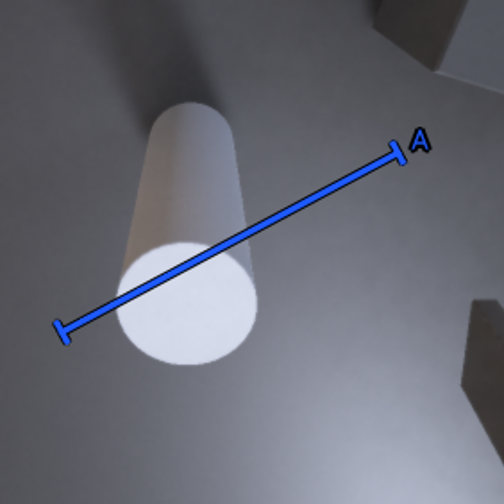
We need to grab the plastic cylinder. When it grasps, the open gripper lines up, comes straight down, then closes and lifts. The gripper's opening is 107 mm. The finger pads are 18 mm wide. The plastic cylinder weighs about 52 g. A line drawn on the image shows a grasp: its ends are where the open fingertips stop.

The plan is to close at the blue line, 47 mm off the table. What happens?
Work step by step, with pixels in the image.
Open fingertips: (61, 332) and (398, 152)
Way in: clear.
The fingers overlap it by 44 mm from their tips.
Width at the pads: 26 mm
Once gripped, the pads press on it about 10° from head-on.
Weight: about 52 g
Center of mass: (189, 203), 11 mm horizontally from the middle of where it's gripped
The pads can hold that.
Answer: It's held firmly, and lifts cleanly.
